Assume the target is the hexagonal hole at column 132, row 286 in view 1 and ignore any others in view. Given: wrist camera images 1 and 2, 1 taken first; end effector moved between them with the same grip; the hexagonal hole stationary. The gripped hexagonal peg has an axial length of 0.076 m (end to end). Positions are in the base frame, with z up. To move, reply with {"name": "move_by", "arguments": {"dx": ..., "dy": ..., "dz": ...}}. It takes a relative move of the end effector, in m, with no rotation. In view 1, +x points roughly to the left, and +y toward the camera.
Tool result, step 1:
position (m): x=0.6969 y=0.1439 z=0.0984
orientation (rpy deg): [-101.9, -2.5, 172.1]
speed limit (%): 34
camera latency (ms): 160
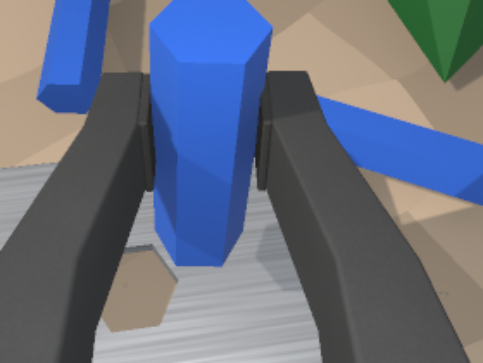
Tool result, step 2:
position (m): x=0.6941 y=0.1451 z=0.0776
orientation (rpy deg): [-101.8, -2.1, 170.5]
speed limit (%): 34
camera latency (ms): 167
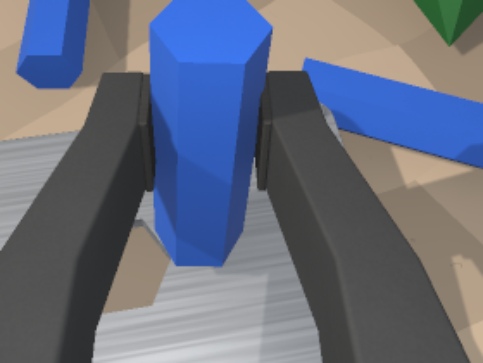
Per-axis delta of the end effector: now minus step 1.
x=-0.0028 y=0.0012 z=-0.0208
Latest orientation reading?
[-101.8, -2.1, 170.5]
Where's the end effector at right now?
x=0.6941 y=0.1451 z=0.0776
